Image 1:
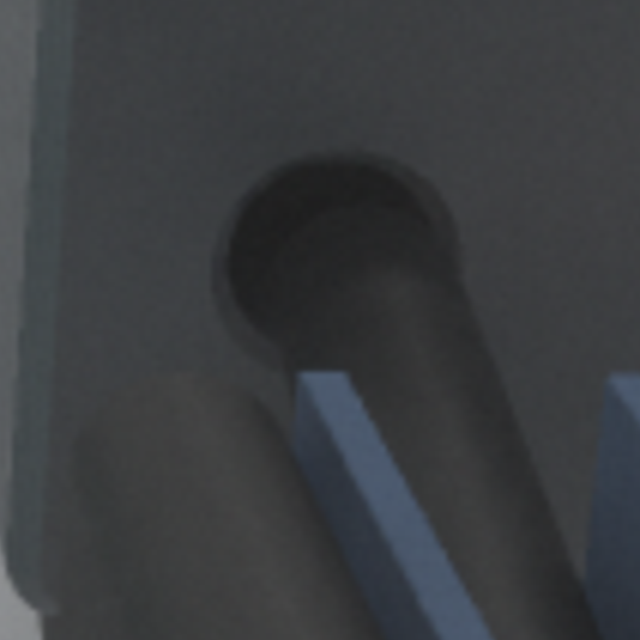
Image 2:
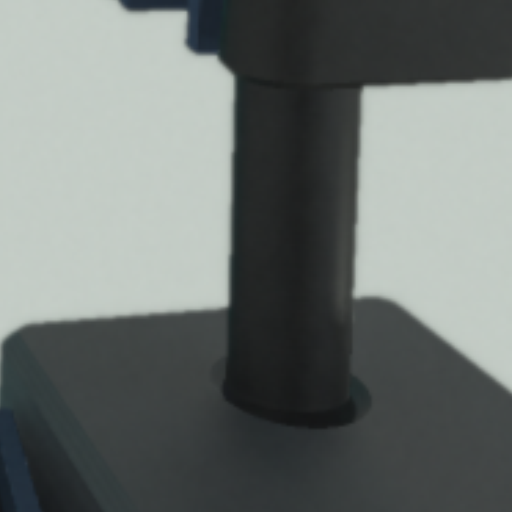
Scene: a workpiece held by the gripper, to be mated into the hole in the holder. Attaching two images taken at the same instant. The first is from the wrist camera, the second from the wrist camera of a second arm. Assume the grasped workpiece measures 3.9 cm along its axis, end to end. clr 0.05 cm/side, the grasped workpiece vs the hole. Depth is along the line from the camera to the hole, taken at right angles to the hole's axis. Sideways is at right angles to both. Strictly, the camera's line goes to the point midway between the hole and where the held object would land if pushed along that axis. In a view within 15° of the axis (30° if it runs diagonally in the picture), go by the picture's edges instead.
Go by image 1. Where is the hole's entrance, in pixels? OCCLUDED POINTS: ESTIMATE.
[336, 267]

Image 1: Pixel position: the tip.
[364, 293]

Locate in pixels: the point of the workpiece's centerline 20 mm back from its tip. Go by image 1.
[437, 522]

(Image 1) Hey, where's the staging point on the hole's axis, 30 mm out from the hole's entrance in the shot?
[552, 630]

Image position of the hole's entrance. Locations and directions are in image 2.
[289, 386]

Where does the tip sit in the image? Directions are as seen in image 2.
[286, 387]

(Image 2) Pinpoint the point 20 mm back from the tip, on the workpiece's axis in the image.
[296, 123]

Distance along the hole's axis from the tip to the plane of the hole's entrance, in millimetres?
0.7 mm

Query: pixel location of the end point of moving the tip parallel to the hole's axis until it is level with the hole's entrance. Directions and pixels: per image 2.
[285, 395]

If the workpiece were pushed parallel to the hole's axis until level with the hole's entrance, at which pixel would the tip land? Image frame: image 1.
[360, 286]

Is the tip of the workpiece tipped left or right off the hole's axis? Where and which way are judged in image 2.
right

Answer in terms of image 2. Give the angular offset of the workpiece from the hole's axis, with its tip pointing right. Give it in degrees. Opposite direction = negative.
+4.3

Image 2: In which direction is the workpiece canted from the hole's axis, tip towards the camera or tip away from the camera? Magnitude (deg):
towards, 5.8°

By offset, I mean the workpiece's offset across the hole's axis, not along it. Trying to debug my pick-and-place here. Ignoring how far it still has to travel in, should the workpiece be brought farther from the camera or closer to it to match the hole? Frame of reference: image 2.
Farther

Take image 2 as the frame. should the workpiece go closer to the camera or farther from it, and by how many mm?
farther from the camera, 1.5 mm

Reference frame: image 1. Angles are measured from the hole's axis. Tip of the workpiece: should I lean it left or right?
Left.

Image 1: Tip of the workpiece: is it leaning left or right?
Right.

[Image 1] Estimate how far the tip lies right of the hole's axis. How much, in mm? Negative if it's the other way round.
+0.5
